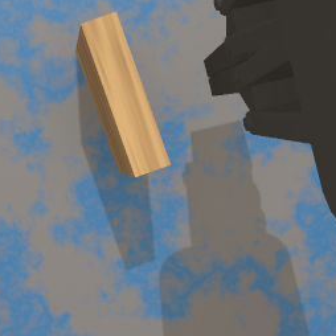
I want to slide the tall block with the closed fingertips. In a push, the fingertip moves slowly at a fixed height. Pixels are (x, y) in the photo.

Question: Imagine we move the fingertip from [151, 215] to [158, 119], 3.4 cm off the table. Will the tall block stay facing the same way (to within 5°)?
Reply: No
